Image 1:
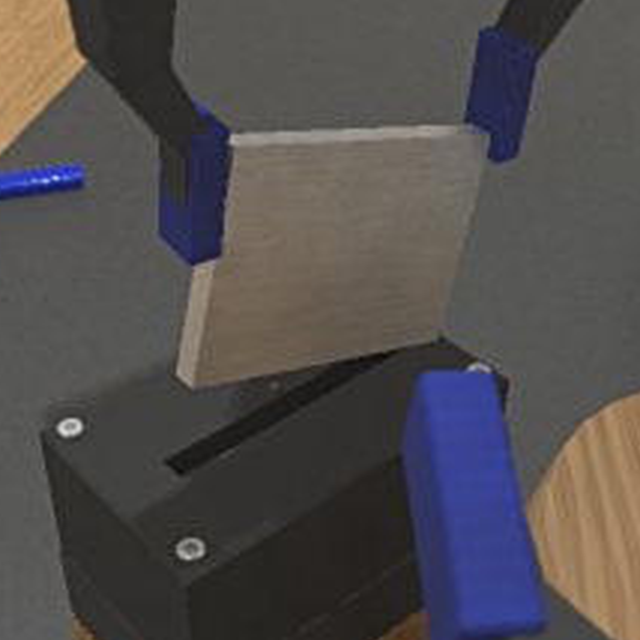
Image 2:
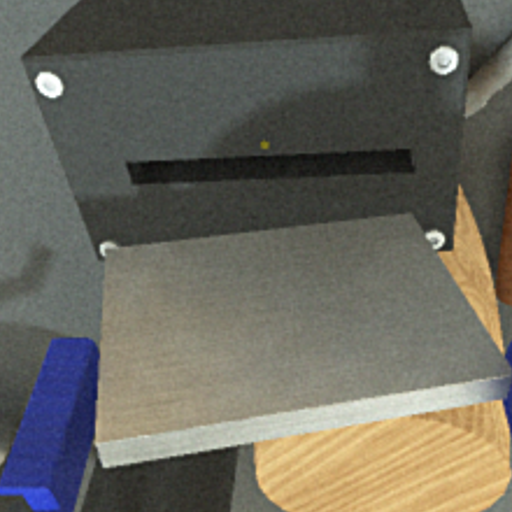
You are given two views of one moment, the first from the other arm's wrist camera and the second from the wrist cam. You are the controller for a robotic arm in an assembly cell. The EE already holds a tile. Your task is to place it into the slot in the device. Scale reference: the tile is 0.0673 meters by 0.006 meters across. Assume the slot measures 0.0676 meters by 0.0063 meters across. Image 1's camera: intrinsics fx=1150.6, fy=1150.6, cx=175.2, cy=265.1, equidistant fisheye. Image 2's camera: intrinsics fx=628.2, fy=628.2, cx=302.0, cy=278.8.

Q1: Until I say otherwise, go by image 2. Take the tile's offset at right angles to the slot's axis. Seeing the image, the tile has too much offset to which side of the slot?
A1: The right

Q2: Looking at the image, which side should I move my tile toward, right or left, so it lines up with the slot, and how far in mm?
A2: Left, 2 mm

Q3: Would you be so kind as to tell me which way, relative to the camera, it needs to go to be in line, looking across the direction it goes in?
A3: Toward the camera

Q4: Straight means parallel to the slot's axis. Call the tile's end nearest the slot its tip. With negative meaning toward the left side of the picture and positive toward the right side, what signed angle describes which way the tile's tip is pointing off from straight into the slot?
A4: -14.7°

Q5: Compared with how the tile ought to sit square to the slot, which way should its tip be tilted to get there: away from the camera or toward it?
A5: Toward it

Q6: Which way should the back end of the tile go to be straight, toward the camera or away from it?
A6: Away from the camera, by 5.6°.

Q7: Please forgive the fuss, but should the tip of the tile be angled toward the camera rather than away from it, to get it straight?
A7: Yes

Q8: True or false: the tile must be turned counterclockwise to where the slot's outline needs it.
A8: True
